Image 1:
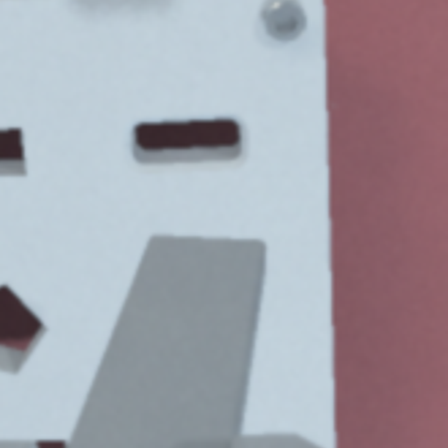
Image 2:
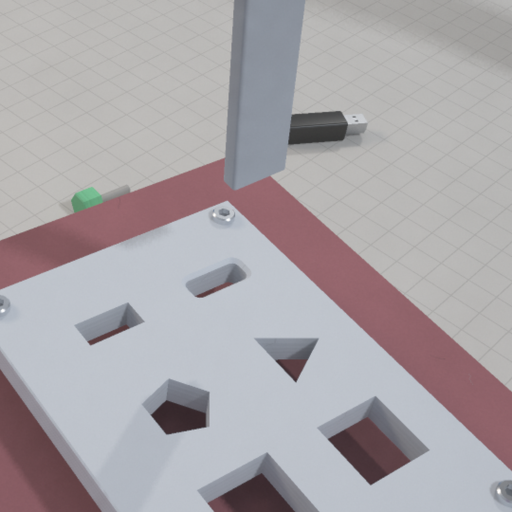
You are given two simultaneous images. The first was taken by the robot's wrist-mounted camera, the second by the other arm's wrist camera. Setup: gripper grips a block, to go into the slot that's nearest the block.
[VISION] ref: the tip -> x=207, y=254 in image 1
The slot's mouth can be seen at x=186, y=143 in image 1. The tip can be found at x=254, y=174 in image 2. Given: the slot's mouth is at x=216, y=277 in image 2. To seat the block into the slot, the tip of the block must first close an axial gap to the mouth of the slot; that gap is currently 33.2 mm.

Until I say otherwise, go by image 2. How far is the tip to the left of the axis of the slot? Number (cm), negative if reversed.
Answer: -0.47
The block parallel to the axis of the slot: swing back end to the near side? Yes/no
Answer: no
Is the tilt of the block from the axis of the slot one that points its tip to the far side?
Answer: yes
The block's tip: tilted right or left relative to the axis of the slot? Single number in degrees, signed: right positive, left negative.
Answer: 4
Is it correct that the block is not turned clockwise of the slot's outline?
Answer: No
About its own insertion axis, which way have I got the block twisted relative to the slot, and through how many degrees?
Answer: Clockwise, through 3 degrees.
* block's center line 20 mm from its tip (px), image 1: x=186, y=332
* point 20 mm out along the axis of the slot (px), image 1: x=181, y=191
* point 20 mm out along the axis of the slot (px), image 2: x=226, y=215
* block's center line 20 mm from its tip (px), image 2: x=261, y=100
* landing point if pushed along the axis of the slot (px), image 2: x=235, y=280
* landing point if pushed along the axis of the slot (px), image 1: x=209, y=164
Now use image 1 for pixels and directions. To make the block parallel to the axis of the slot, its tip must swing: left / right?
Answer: left
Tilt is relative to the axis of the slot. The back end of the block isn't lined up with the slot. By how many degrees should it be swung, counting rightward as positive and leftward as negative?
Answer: +6°
